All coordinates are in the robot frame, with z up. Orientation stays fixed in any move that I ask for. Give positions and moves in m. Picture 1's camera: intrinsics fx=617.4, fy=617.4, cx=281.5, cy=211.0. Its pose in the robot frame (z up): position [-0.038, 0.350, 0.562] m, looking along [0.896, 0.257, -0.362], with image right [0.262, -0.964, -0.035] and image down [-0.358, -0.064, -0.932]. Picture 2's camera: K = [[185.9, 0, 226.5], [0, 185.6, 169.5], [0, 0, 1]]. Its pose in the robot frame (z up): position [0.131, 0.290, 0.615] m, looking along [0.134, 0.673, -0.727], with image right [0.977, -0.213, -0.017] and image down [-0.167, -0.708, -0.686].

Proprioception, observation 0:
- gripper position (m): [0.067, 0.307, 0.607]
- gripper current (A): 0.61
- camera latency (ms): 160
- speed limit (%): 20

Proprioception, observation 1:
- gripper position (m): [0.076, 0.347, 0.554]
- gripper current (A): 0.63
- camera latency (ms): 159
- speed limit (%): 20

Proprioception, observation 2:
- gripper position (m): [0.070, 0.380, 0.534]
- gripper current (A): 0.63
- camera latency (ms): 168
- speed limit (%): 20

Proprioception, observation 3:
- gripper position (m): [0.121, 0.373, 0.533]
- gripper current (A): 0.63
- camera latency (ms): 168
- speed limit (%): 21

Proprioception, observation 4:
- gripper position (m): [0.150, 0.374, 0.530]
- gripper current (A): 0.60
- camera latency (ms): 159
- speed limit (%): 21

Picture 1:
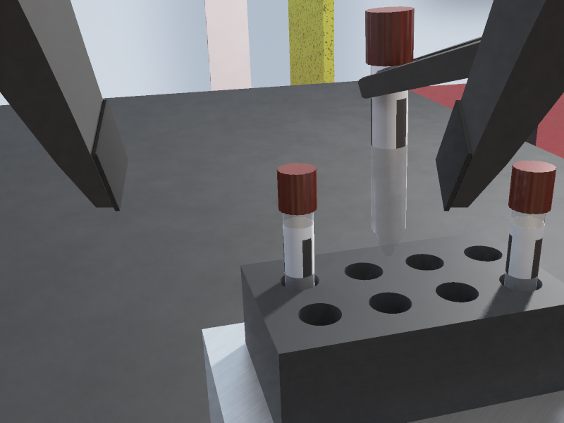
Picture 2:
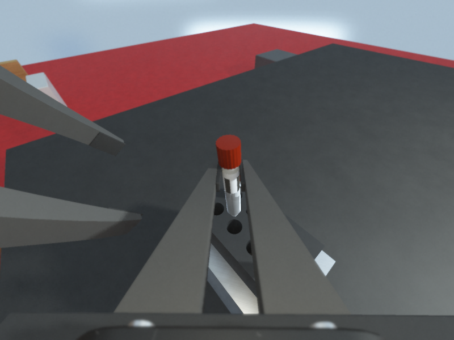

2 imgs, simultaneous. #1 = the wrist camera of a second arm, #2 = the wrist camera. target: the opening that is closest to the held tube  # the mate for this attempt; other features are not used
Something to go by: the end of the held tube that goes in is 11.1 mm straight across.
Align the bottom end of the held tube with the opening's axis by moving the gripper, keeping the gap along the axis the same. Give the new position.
[0.150, 0.373, 0.530]
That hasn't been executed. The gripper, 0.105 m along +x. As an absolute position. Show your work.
Now at [0.150, 0.374, 0.530]
Move by [0.105, 0.000, 0.000]
x: 0.150 + 0.105 = 0.255
y: 0.374 + 0.000 = 0.374
z: 0.530 + 0.000 = 0.530
So: [0.255, 0.374, 0.530]
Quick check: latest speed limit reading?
21%
